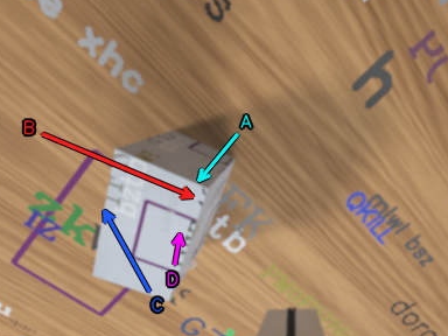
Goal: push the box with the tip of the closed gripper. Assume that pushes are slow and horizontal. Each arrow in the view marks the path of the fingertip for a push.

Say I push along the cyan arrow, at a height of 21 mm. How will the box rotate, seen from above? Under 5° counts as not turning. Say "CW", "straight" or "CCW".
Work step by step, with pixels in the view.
The push goes from [236, 135] to [199, 180].
In the view, it goes mostly down.
The center of mass is at [171, 211]. Projected to the push's height, it's at [176, 206].
The push's line passes through the center of mass.
Pushing down, through the center of mass, slides it with almost no turn.
Answer: straight
